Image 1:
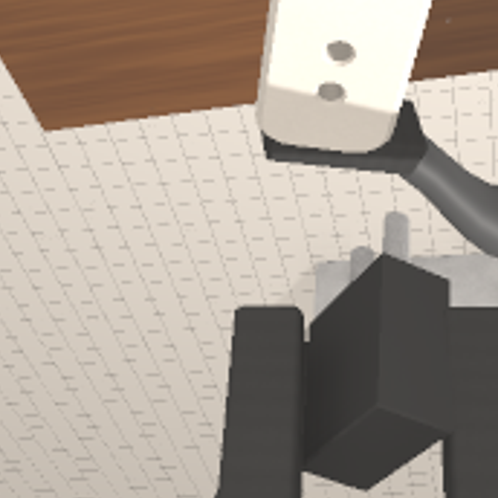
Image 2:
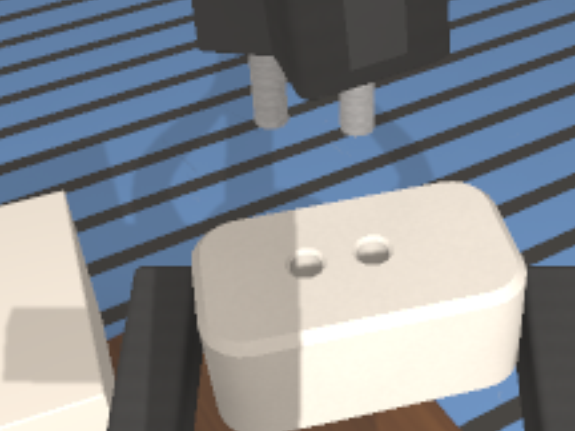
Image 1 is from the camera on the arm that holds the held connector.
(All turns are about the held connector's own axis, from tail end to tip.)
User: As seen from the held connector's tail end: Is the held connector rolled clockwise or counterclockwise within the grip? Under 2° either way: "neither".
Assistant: clockwise
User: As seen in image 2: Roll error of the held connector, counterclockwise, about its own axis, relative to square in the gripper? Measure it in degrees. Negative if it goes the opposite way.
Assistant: -31.2
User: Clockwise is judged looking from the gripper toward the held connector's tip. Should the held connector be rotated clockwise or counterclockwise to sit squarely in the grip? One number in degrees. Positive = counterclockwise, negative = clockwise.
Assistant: 31.2
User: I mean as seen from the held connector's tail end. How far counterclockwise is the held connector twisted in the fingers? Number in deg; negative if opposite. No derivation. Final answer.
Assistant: -31.2
